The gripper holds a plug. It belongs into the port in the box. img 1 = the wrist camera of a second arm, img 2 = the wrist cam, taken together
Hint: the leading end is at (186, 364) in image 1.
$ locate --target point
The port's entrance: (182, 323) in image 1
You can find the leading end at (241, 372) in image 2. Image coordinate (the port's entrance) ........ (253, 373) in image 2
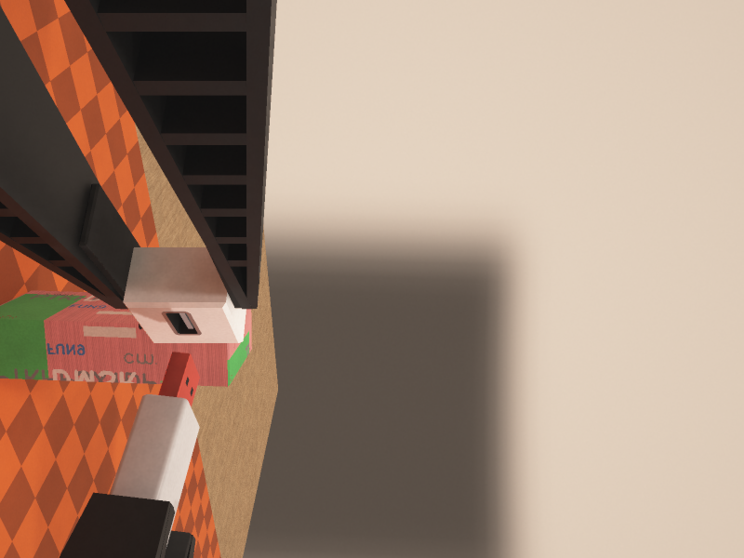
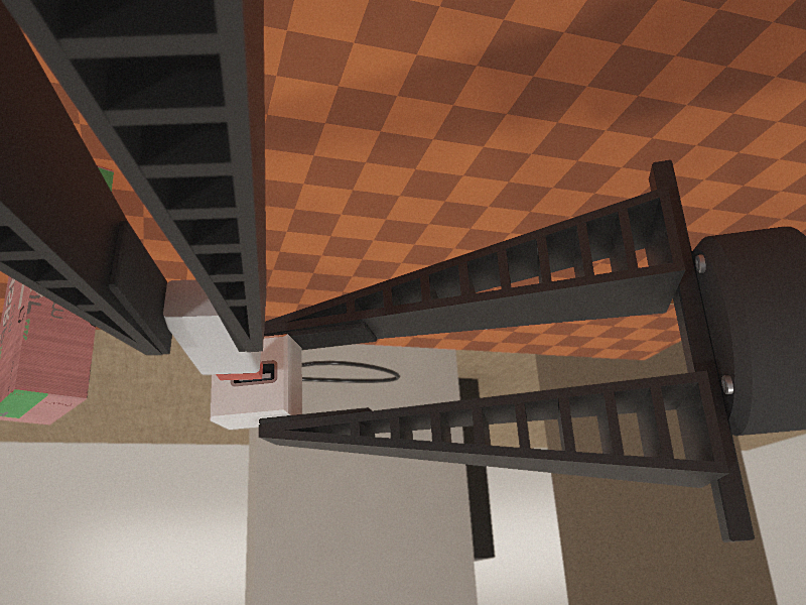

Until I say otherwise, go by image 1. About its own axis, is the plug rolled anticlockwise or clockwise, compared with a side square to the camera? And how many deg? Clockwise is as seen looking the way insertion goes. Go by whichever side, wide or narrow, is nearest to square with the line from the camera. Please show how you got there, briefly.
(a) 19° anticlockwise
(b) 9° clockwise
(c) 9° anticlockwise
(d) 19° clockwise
Across its leading end, its midline runs from (177, 363) to (195, 365)
Square to the camera, that would run from (177, 361) to (195, 366)
So it's rolled about 19° anticlockwise
Answer: a
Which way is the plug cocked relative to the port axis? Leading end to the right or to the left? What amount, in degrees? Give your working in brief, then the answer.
Leading end at (186, 364)
30 mm back along its center line: (149, 487)
If it were straight, that would be at (168, 493)
The difference has a component of 20.3 px to the left
At about 4.8 px/mm, that's 20.3 / 4.8 = 4.2 mm
Its tail end leans asin(4.2 / 30) = 8° that way, so its leading end points to the right
Answer: right, 8°
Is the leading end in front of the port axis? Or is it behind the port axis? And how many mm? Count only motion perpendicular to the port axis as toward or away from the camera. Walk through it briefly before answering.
Image 1: leading end at (186, 364), port at (182, 323)
Image 2: leading end at (241, 372), port at (253, 373)
Let g be the gap along the axis, d the offset away from image 1's camera, and s the offset to the right in image 1
s ≈ 2.4 mm
In image 1 it looks 9.5 mm out along the axis: 0.92 g + 0.4 d = 9.5
In image 2 it looks 2.9 mm out along the axis: 0.42 g + 0.84 d - 0.34 s = 2.9
Solving: g = 10.7 mm, d = -0.9 mm
Answer: in front, 0.9 mm
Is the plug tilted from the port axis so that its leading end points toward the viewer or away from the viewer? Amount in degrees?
away, 6°
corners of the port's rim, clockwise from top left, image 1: (165, 312), (186, 312), (198, 333), (178, 333)
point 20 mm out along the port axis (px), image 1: (170, 401)
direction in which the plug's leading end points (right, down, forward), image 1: [0.11, -0.80, 0.59]
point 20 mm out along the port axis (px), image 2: (228, 355)
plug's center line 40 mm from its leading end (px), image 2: (204, 310)
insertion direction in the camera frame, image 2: [0.15, 0.34, 0.93]
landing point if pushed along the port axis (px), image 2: (254, 381)
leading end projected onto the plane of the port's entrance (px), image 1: (192, 323)
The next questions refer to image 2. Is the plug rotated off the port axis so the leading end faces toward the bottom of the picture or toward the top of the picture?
down
